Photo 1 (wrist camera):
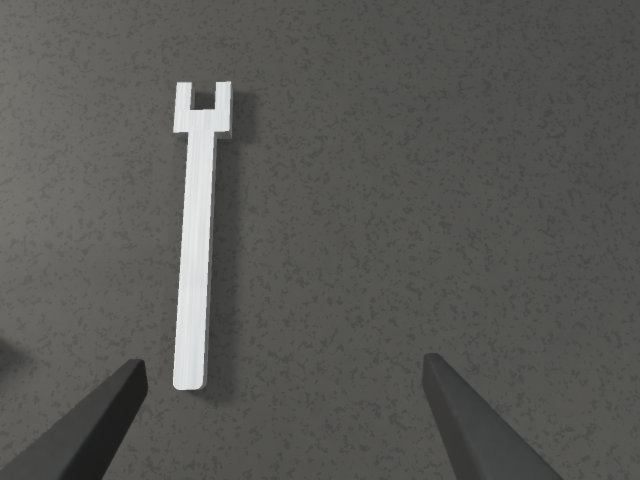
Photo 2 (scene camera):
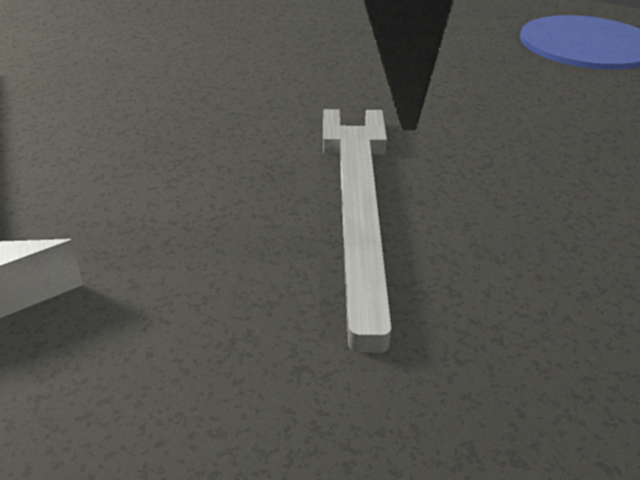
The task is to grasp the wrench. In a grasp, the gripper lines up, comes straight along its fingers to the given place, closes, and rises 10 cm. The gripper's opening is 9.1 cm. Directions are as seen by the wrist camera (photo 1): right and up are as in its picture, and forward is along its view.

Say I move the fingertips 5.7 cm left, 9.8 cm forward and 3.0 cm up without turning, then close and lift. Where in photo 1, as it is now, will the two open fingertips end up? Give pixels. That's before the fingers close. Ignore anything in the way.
(109, 265) and (278, 262)

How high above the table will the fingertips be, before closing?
0.8 cm

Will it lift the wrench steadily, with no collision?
Yes.
